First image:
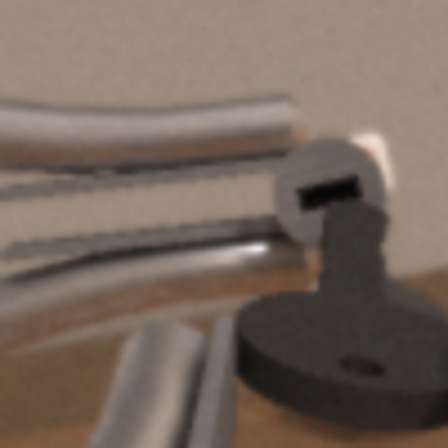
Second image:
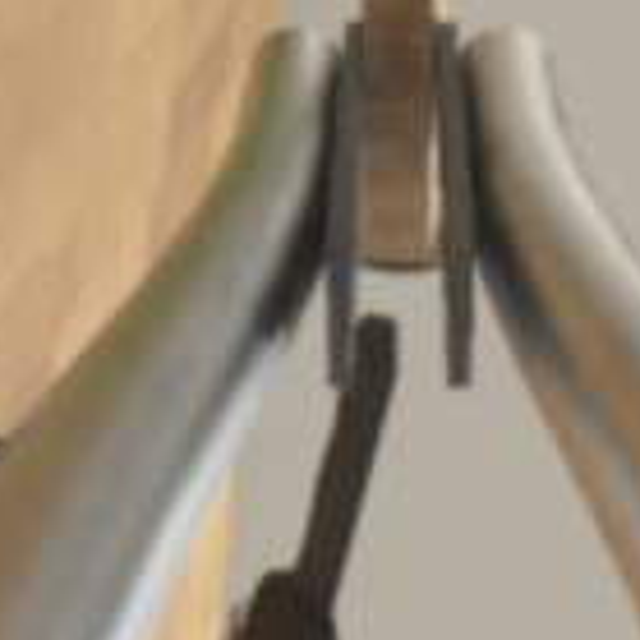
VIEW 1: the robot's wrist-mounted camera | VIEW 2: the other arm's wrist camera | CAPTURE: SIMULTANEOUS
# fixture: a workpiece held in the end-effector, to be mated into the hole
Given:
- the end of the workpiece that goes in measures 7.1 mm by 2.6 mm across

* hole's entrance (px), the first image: [329, 193]
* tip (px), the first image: [356, 212]
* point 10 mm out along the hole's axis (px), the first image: [325, 200]
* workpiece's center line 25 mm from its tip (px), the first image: [357, 290]
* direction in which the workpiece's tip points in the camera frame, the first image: [0.04, -0.28, 0.96]
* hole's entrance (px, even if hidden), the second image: [402, 240]
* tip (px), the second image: [382, 320]
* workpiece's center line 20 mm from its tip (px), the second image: [334, 500]
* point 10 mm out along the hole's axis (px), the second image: [401, 342]
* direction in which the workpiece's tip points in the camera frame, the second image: [0.21, -0.95, -0.24]
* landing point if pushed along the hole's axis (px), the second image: [382, 224]
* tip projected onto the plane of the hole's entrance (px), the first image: [358, 206]

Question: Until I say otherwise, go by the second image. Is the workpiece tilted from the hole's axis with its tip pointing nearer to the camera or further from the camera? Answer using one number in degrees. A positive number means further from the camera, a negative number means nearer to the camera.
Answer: 0

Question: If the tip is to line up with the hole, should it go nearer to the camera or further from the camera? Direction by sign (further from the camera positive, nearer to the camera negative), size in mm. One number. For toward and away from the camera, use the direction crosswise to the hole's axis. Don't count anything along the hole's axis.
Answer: -3.1

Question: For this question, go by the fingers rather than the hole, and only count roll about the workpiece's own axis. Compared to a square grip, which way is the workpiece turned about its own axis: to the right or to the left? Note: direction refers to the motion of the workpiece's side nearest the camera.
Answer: right

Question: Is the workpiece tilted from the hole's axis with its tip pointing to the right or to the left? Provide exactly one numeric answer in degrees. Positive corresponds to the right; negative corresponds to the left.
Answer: +12

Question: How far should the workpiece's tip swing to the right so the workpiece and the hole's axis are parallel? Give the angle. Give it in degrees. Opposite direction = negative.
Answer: -12

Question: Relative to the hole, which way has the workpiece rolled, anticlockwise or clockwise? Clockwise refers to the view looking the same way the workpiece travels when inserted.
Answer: clockwise

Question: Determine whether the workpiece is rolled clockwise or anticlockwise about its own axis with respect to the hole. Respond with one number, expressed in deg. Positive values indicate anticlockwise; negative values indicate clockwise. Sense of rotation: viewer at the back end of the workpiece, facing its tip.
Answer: -24

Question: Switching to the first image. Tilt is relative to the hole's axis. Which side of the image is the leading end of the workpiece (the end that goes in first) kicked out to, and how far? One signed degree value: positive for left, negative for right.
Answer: 2°

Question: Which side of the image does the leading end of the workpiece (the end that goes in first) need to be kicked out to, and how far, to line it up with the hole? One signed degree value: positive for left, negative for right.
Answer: -2°
